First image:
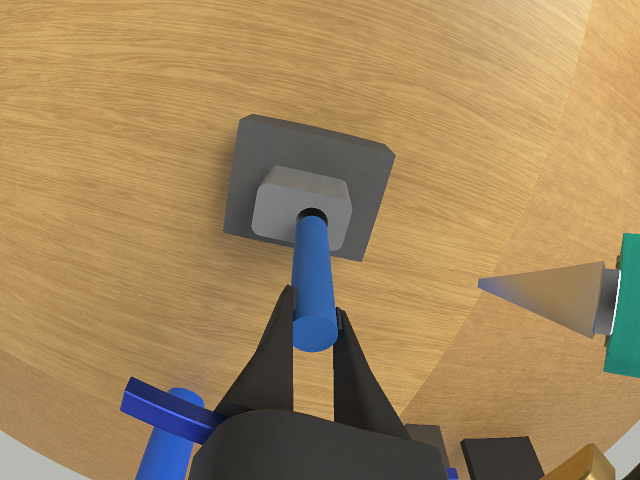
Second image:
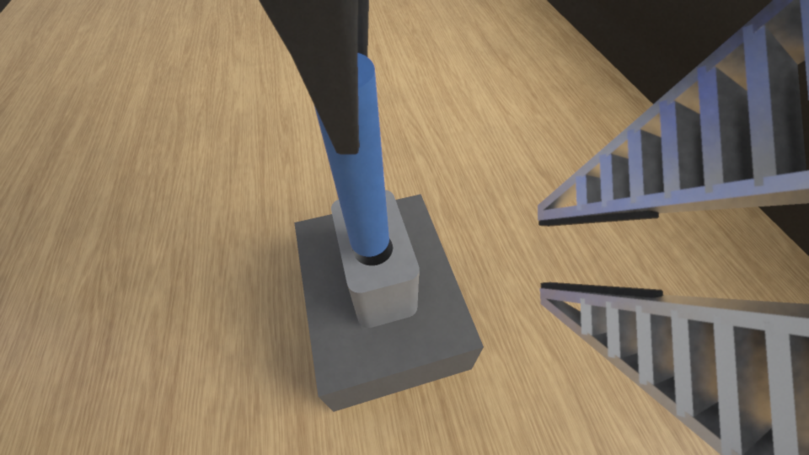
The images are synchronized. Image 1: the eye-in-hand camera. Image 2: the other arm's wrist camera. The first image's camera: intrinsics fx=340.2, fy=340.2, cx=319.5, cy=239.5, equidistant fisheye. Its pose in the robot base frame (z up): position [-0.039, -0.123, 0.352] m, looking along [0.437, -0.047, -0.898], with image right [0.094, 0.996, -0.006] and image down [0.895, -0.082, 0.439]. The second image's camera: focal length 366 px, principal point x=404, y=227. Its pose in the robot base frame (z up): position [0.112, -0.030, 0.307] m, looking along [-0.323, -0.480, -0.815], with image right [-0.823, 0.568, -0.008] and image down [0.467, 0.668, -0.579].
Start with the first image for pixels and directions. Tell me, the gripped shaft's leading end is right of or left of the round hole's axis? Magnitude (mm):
0 mm

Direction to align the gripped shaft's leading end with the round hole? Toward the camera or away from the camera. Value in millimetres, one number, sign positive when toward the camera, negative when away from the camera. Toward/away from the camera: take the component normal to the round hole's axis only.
+1

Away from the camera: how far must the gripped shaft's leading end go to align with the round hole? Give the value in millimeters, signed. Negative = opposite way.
-1

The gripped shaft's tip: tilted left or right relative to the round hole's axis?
Left
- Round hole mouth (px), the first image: x=311, y=222
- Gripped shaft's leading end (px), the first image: x=311, y=230
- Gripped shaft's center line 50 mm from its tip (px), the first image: x=311, y=266
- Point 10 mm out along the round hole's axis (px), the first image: x=311, y=228
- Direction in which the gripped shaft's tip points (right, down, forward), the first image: [-0.03, -0.46, 0.89]
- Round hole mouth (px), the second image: x=372, y=248
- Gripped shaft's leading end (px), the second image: x=369, y=239
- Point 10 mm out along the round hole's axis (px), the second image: x=371, y=239
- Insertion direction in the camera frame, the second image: [0.01, 0.58, 0.82]
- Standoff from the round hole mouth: 11 mm
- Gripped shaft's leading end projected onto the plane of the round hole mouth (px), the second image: x=371, y=249
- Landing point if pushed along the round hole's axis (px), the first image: x=311, y=224
